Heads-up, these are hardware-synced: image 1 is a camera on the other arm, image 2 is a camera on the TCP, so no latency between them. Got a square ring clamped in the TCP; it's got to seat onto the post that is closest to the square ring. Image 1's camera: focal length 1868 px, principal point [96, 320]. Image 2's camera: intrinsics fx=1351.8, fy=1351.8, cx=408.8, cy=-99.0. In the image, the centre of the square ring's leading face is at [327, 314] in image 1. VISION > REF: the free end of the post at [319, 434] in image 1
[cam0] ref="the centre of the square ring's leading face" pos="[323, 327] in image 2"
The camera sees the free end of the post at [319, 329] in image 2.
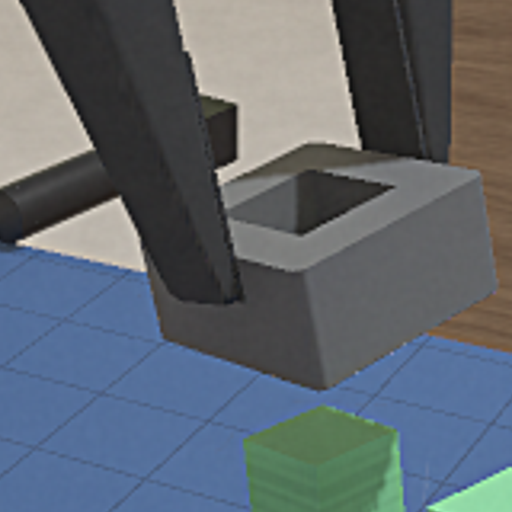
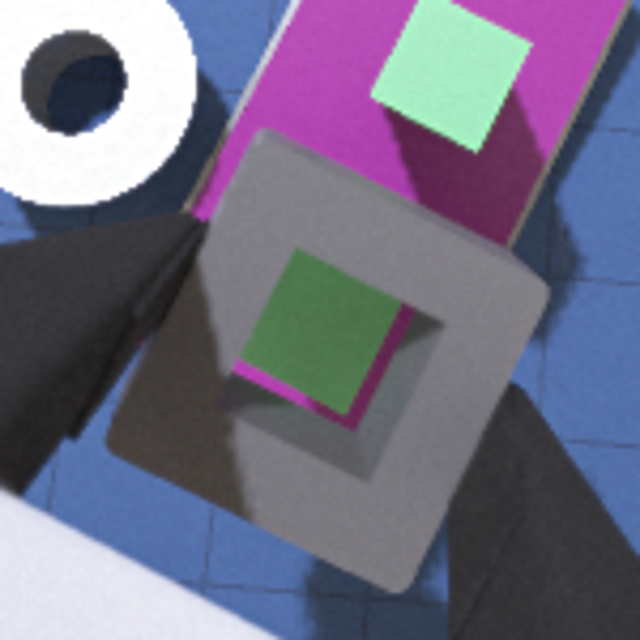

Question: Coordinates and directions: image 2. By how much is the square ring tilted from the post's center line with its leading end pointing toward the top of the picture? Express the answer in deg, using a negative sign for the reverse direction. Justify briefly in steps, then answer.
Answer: Leading end at [323, 327]
10 mm back along its center line: [327, 345]
If it were straight, that would be at [318, 341]
The difference has a component of 4.1 px toward the bottom of the picture
At about 8.57 px/mm, that's 4.1 / 8.57 = 0.5 mm
Its tail end leans asin(0.5 / 10) = 3° that way, so its leading end points toward the top of the picture
=> 3

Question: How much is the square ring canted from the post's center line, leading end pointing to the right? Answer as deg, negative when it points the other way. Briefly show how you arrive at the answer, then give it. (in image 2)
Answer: Leading end at [323, 327]
10 mm back along its center line: [327, 345]
If it were straight, that would be at [318, 341]
The difference has a component of 8.9 px to the right
At about 8.29 px/mm, that's 8.9 / 8.29 = 1.1 mm
Its tail end leans asin(1.1 / 10) = 6° that way, so its leading end points to the left
=> -6

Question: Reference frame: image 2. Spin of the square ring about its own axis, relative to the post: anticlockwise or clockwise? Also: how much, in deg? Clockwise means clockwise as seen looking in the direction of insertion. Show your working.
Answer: Across its leading end, its midline runs from [189, 259] to [455, 394]
Matched to the post, that would run from [189, 259] to [455, 394]
So it's rolled about 0°
=> 0 degrees

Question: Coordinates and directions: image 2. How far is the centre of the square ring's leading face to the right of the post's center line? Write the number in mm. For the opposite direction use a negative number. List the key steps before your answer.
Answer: Leading end at [323, 327], post at [319, 329]
Gap along the axis ≈ 21.5 mm
Pushed straight on, it lands at [331, 300]
Its miss has a component of 12.1 px to the right
Scale that way ≈ 6.97 px/mm
Offset = 12.1 / 6.97 = 1.7 mm
=> 1.7

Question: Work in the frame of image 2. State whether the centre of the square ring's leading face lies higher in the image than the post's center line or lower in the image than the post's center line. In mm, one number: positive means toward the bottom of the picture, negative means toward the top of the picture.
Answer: -4.1

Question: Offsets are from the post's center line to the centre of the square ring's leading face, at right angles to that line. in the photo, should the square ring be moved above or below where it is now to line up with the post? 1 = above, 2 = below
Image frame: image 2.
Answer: 2
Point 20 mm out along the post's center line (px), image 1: [307, 318]
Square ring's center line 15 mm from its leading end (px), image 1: [310, 226]
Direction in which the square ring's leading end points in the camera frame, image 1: [0.22, 0.89, 0.39]
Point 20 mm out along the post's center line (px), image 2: [310, 357]
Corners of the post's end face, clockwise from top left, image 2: [293, 244], [402, 302], [345, 415], [235, 357]
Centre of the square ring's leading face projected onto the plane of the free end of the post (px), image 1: [339, 440]

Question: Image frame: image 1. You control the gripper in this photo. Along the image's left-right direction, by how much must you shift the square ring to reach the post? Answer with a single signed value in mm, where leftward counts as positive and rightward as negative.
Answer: +3.1 mm
